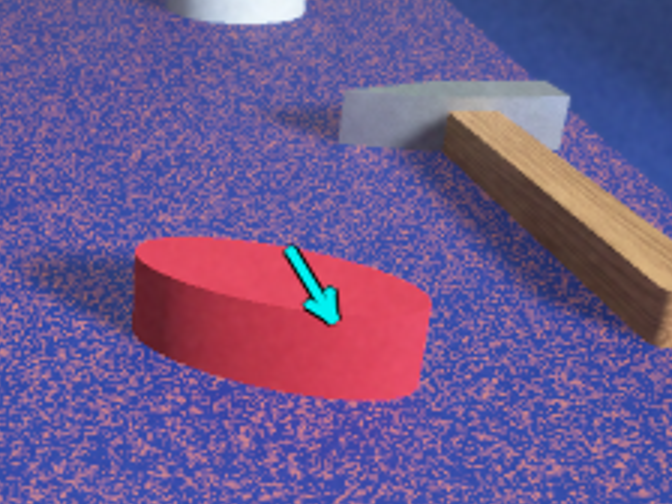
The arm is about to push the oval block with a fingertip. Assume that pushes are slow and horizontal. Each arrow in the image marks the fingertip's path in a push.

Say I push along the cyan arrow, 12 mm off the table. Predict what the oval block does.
It slides, and turns clockwise by about 30° (seen from above).
